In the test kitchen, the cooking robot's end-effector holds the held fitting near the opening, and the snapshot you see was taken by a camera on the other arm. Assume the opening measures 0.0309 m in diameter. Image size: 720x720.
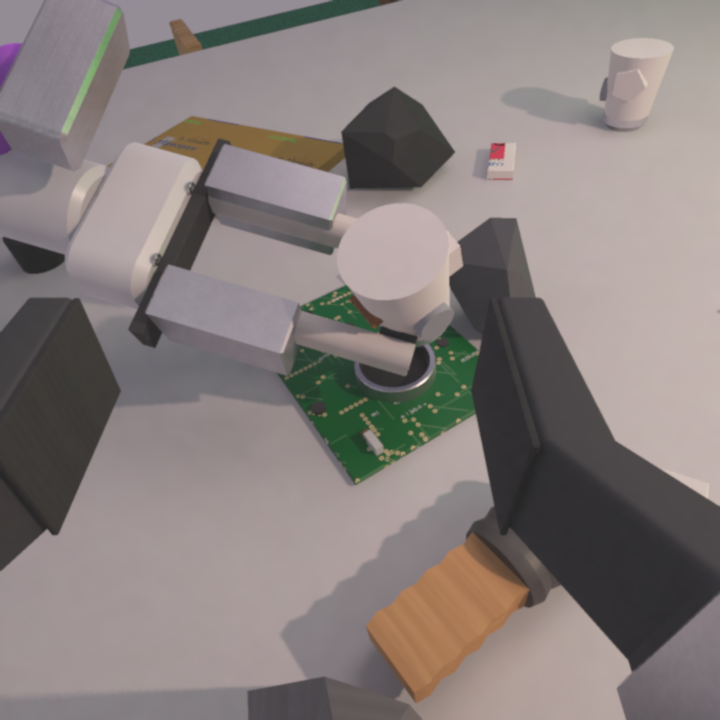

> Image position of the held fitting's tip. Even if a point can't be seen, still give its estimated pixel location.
(416, 318)

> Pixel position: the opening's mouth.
(394, 360)

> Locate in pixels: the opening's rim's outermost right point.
(427, 358)

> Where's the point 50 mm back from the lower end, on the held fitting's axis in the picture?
(392, 253)

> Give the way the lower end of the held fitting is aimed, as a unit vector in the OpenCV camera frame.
[0.25, 0.38, 0.89]

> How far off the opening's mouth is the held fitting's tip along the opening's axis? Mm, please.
25.0 mm

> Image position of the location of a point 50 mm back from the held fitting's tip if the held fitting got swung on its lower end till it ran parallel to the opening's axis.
(411, 216)

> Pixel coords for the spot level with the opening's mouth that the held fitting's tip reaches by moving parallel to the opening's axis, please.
(417, 358)

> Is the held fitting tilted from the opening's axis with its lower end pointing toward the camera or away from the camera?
away

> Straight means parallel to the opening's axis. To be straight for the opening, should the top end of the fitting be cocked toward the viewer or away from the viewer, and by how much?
Away from the viewer, 20°

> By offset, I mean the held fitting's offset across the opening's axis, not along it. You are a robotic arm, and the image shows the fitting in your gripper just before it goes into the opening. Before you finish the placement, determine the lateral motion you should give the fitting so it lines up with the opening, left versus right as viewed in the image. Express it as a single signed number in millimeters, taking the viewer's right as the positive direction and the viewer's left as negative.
-10.8 mm

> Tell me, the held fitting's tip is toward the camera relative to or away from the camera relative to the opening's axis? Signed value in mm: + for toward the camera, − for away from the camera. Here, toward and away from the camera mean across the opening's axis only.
0.2

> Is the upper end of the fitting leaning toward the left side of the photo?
Yes

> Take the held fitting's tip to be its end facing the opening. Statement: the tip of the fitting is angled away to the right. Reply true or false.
true
